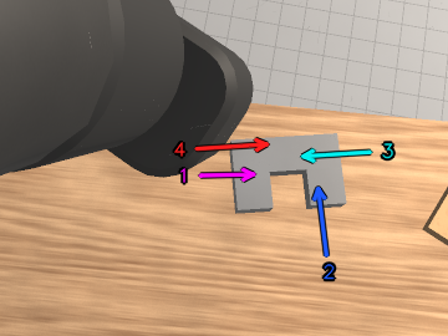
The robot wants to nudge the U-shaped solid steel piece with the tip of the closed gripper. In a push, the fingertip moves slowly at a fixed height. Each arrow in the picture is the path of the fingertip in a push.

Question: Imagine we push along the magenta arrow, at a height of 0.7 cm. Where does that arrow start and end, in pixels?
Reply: From (200, 175) to (253, 174)

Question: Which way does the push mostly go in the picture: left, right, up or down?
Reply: right

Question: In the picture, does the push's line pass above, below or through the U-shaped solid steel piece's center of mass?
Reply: Through it

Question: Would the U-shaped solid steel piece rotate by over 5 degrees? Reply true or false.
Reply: false
